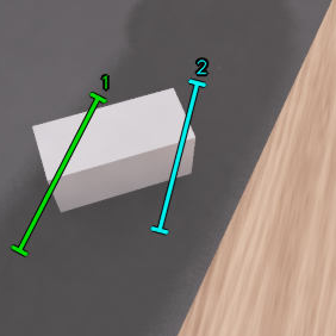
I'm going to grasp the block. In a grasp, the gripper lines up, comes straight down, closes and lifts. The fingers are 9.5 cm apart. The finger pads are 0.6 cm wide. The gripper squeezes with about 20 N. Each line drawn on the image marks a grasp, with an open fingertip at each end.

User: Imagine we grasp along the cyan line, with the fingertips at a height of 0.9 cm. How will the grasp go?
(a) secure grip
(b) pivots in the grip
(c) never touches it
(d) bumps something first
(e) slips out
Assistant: e
